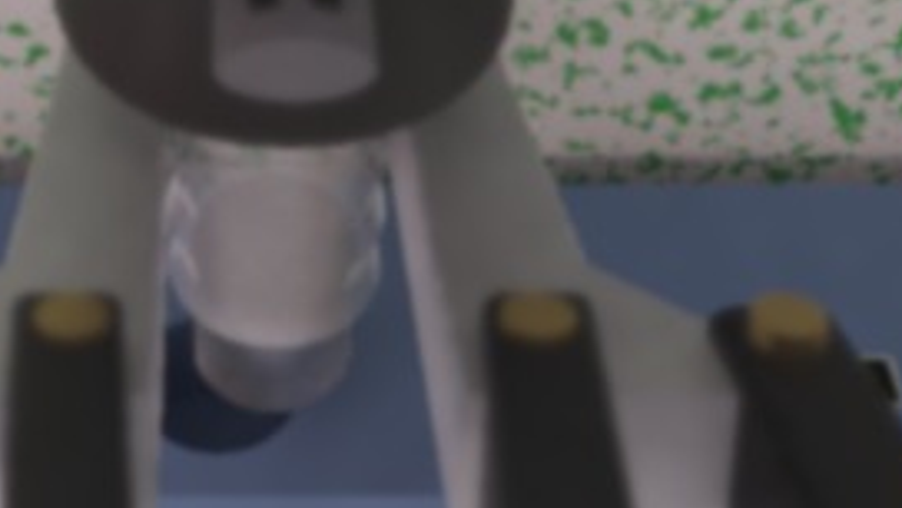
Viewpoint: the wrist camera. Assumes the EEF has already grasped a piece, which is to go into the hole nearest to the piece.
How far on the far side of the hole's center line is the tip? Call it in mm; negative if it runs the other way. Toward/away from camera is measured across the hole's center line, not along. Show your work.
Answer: Tip at [271, 348], hole at [217, 380]
Gap along the axis ≈ 1.7 mm
Pushed straight in, it lands at [271, 360]
Its miss has a component of 21.7 px to the far side
Scale that way ≈ 9.18 px/mm
Offset = 21.7 / 9.18 = 2.4 mm
=> +2.4
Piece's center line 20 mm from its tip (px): [275, 202]
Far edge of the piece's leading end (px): [271, 289]
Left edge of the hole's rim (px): [133, 378]
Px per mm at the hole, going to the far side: 9.3
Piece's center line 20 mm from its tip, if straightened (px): [275, 202]
